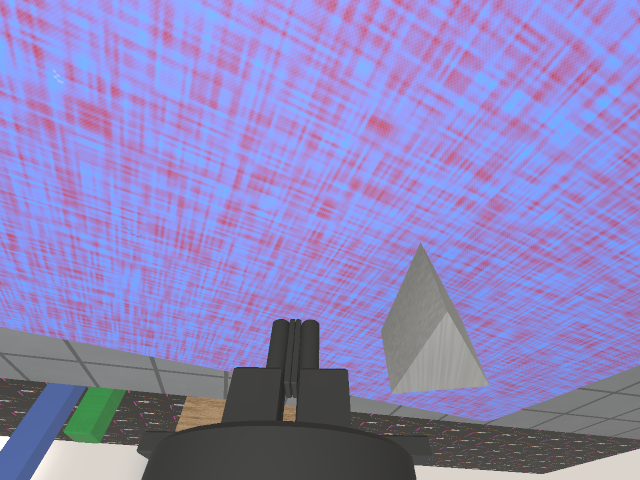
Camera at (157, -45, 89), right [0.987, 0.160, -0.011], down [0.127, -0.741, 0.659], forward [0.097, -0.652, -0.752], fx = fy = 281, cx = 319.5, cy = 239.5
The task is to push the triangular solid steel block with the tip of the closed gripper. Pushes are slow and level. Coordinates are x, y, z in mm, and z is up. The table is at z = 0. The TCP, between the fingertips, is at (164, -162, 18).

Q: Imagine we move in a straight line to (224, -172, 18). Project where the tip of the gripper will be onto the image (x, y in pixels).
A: (411, 349)

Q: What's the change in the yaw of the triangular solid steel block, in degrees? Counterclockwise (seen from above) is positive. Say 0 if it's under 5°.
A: 28

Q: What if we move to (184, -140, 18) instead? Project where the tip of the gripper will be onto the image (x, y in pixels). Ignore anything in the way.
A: (348, 304)

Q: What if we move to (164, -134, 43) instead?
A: (300, 349)

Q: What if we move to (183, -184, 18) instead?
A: (328, 354)

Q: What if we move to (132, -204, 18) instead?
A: (229, 363)
